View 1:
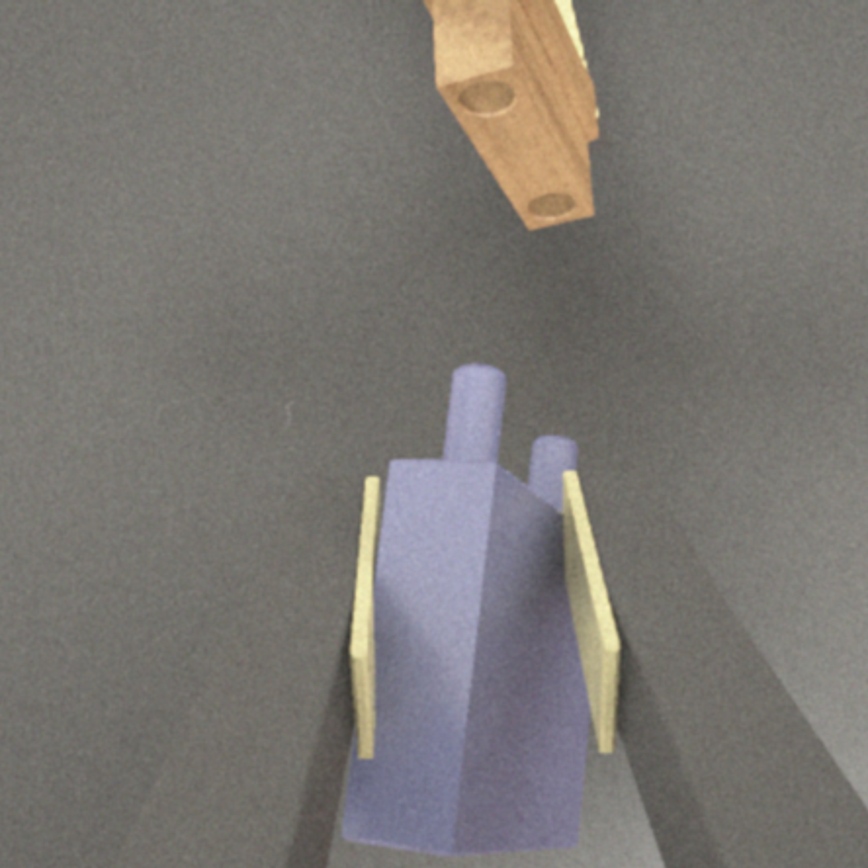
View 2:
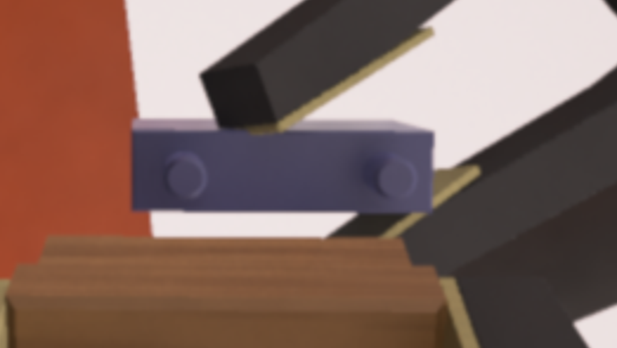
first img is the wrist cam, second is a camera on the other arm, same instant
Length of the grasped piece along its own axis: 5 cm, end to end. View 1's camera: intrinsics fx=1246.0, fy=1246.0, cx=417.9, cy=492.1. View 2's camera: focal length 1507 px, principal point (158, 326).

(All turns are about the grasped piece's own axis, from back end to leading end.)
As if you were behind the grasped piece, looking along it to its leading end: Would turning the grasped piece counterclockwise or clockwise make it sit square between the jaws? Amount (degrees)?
Clockwise, 21.8°
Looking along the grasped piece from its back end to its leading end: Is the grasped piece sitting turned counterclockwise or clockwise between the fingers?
Counterclockwise
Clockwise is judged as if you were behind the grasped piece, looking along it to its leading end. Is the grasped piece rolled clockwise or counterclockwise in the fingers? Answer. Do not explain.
Counterclockwise
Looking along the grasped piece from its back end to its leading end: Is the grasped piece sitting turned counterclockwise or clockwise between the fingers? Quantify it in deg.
Counterclockwise, 21.8°
